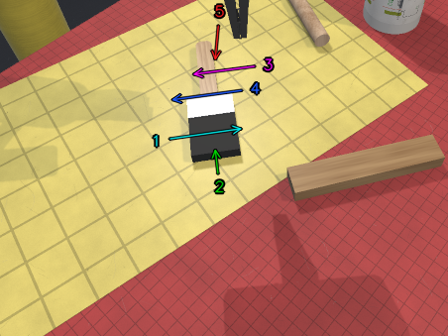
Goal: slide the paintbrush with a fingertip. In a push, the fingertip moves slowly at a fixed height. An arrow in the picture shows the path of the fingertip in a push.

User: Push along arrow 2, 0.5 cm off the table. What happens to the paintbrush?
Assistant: It slides along with almost no turn.

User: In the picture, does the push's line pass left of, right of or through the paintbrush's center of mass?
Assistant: Through it

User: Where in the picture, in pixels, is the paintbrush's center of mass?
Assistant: [210, 105]

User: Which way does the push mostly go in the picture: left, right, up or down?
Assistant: up
